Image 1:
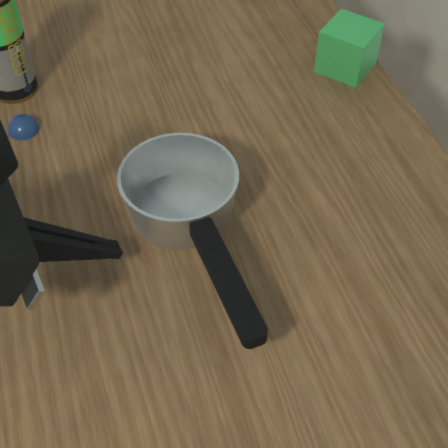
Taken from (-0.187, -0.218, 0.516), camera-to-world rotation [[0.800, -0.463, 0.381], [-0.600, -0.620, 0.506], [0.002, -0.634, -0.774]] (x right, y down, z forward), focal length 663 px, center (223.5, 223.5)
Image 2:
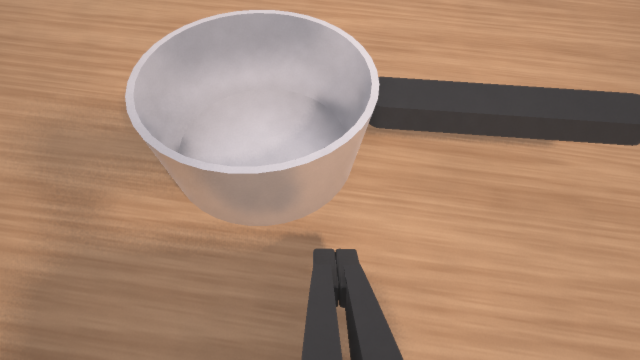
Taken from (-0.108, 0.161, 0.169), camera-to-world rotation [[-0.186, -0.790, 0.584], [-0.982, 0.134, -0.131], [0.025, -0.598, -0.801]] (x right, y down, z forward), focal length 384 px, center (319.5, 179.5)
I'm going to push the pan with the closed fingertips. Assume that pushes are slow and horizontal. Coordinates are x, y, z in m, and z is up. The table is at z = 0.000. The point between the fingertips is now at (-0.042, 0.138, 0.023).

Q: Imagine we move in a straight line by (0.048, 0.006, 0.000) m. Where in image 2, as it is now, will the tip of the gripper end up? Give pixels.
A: (301, 170)

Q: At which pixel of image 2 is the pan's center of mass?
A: (282, 124)

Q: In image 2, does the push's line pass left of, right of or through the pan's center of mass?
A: Through it

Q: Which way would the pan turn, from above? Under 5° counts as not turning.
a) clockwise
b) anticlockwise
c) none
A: c
